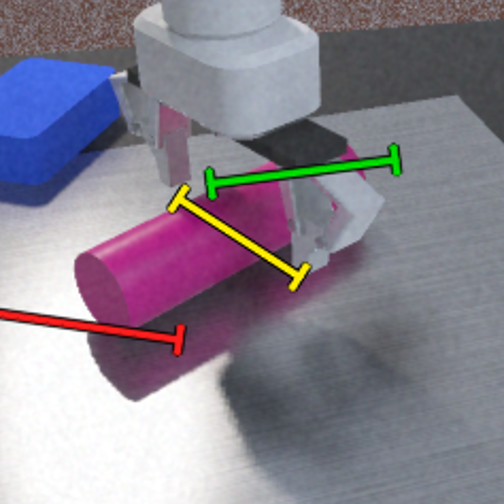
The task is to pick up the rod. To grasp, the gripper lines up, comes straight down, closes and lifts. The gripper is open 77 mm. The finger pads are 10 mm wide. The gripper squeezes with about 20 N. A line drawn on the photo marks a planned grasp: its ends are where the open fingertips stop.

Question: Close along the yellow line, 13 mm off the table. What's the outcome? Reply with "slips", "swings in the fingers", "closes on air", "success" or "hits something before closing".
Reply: success
